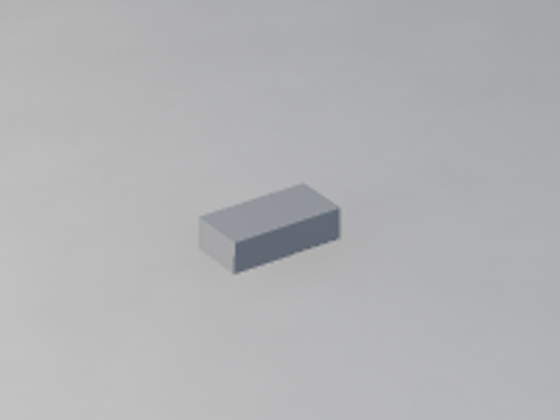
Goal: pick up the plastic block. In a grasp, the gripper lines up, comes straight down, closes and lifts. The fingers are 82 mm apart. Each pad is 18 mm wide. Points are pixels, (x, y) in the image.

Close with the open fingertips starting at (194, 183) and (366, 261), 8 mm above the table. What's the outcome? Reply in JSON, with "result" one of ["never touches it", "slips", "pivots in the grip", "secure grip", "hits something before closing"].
{"result": "secure grip"}
